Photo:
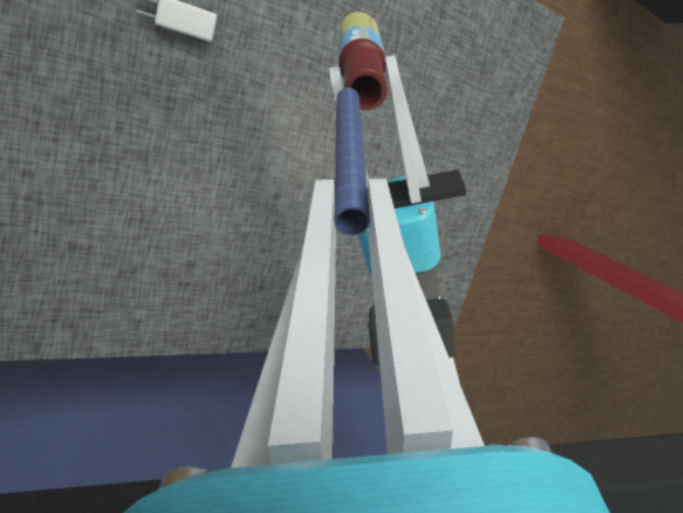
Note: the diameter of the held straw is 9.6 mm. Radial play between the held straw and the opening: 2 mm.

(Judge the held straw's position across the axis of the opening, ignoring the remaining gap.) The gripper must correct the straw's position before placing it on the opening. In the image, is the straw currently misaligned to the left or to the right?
To the left
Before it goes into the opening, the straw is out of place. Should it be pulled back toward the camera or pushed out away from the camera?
Pulled back
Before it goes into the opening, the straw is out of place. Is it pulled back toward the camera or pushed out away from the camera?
Pushed out
